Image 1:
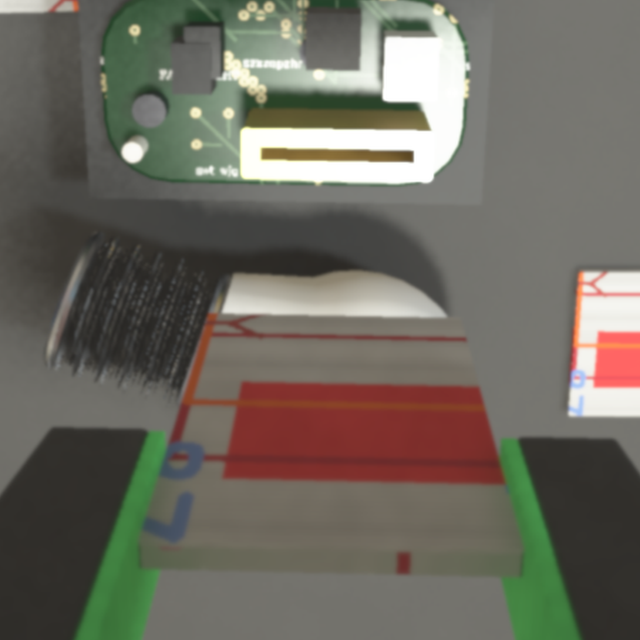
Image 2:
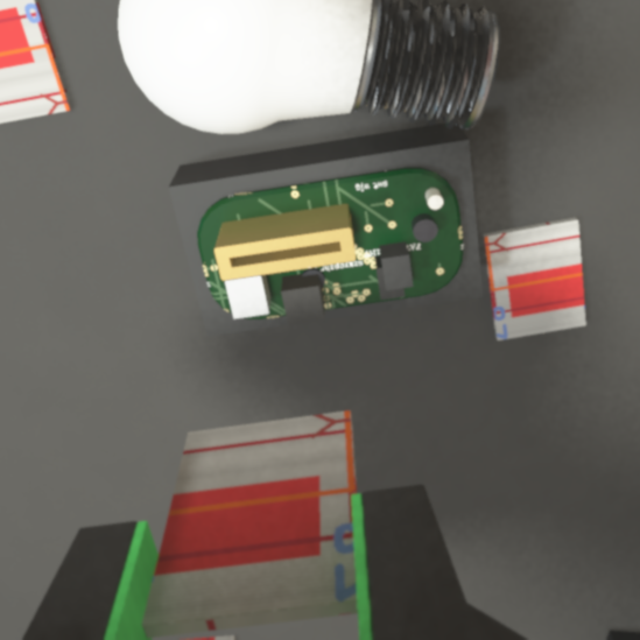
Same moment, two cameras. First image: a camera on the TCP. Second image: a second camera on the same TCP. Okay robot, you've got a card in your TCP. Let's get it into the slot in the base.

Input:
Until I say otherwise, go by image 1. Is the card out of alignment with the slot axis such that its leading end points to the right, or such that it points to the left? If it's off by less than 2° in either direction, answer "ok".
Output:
ok

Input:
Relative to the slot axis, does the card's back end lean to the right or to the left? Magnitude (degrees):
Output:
0°
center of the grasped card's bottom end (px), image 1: (334, 324)
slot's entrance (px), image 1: (337, 155)
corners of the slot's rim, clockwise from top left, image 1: (259, 146), (415, 149), (414, 164), (259, 161)
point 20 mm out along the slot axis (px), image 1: (336, 197)
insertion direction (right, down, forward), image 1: [0.02, -0.27, 0.96]
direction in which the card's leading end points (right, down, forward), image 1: [0.02, -0.27, 0.96]
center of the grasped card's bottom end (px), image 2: (269, 426)
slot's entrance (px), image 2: (285, 254)
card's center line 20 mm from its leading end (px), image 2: (260, 532)
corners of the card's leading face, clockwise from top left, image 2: (188, 431), (350, 409), (352, 421), (191, 442)
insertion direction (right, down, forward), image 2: [0.00, -0.40, 0.92]
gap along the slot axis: 57.3 mm
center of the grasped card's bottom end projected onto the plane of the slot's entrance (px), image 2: (285, 254)
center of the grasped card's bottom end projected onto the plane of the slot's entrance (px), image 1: (337, 155)

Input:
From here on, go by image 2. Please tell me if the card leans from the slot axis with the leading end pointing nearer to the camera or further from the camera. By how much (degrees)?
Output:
0°
